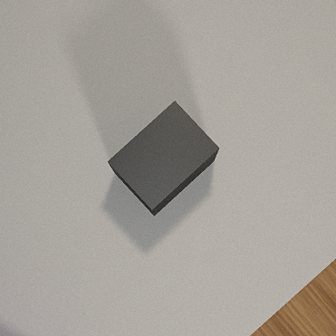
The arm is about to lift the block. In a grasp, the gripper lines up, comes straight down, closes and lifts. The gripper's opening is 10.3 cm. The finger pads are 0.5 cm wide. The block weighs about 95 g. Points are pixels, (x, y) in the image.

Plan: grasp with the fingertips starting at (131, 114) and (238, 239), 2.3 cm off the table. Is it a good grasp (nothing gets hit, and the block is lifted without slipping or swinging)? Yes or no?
Yes
